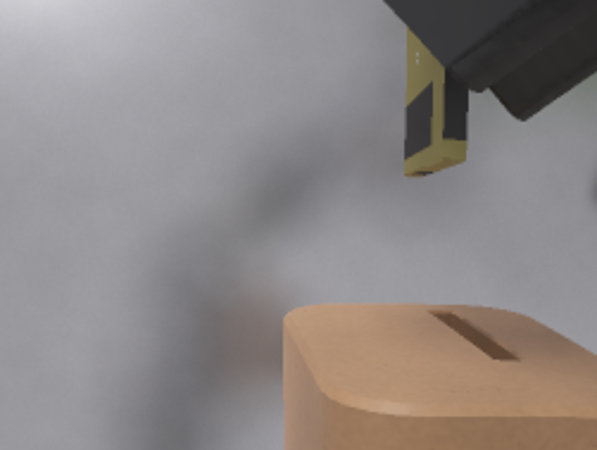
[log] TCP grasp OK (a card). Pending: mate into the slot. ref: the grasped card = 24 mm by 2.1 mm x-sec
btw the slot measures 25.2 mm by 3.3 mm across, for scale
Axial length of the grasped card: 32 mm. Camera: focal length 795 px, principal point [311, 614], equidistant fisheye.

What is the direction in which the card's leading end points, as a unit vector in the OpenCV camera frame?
[-0.01, 0.88, 0.47]
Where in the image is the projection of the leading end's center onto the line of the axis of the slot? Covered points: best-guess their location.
[481, 173]
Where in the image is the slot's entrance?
[471, 331]
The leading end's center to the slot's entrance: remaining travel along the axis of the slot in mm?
18.7 mm
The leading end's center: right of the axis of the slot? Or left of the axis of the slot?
Left
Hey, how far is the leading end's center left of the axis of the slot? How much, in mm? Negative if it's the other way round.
+5.4
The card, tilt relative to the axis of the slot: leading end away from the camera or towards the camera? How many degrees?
Towards, 5°
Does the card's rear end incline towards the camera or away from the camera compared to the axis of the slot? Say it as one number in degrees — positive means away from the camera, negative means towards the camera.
+5
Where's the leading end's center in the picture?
[430, 170]
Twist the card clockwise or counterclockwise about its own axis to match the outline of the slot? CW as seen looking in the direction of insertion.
Counterclockwise
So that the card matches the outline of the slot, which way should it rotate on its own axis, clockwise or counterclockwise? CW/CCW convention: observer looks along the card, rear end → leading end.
Counterclockwise
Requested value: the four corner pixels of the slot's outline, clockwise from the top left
[428, 310], [452, 310], [525, 360], [495, 359]
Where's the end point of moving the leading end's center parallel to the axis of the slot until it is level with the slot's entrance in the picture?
[421, 346]
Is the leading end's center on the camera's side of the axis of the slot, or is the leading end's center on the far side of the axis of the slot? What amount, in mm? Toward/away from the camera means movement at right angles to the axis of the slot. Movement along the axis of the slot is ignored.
Camera's side, 10.0 mm
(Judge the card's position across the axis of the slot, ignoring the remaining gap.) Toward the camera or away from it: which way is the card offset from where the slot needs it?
Toward
